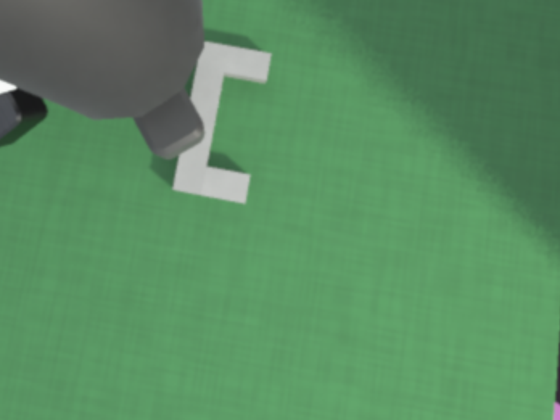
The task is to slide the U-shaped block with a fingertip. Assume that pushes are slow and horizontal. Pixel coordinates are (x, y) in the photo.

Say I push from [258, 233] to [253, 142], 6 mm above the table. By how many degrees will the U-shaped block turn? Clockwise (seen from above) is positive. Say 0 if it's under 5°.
0
